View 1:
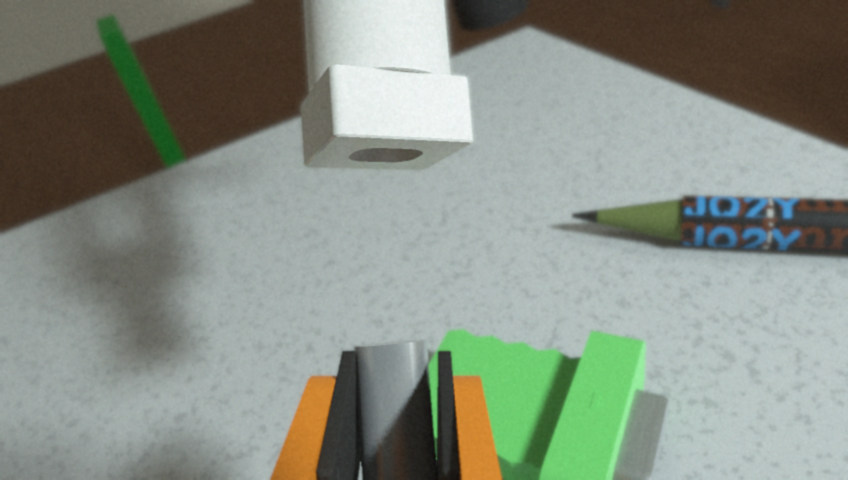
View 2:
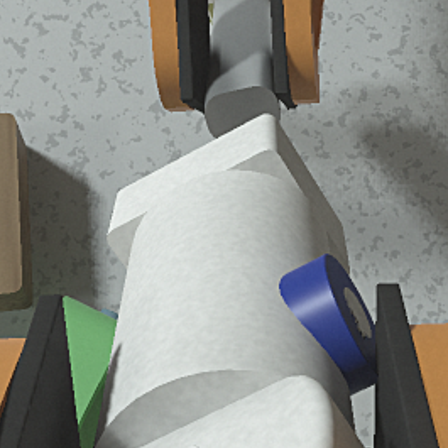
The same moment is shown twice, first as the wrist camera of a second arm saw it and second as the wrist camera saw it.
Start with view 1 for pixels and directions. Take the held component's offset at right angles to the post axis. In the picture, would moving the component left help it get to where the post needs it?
Yes

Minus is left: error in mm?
1.4 mm
